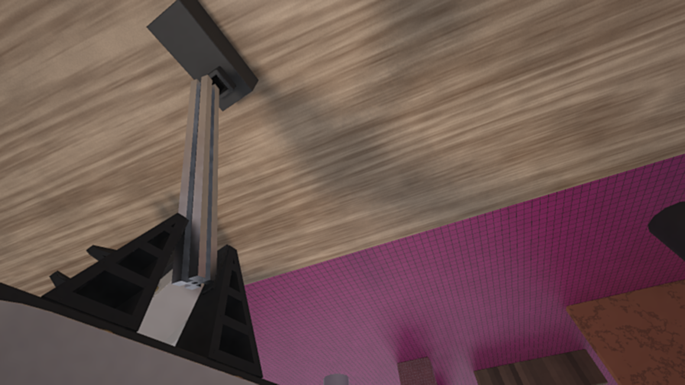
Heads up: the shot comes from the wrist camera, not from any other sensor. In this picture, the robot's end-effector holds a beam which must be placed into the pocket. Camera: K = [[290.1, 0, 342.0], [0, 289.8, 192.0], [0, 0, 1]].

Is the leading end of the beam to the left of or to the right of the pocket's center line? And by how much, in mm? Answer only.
Right, 3.6 mm

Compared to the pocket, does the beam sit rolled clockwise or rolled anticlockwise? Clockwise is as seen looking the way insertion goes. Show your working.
Across its tip, its midline runs from [197, 88] to [213, 82]
Matched to the pocket, that would run from [198, 90] to [211, 80]
So it's rolled about 13° clockwise
So: Clockwise

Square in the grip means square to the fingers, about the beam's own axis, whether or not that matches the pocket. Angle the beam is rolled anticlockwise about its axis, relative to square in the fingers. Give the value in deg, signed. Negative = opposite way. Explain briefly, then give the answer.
Across its tip, its midline runs from [197, 88] to [213, 82]
Square in the fingers, that would run from [199, 90] to [210, 79]
So it's rolled about 21° clockwise
So: -21

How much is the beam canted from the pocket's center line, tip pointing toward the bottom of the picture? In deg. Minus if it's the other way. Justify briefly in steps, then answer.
Tip at [205, 85]
50 mm back along its center line: [201, 154]
If it were straight, that would be at [166, 124]
The difference has a component of 35.4 px toward the bottom of the picture
At about 2.21 px/mm, that's 35.4 / 2.21 = 16.0 mm
Its back end leans asin(16.0 / 50) = 19° that way, so its tip points toward the top of the picture
So: -19

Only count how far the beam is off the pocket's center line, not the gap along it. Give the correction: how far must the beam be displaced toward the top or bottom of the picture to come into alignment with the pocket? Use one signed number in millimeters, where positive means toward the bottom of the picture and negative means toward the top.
+8.6 mm

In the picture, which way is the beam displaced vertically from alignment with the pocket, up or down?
Up

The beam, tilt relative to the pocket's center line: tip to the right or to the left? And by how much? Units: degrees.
Left, 10 degrees
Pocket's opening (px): [216, 86]
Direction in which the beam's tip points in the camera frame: [-0.22, -0.82, 0.53]
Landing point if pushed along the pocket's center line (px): [218, 72]
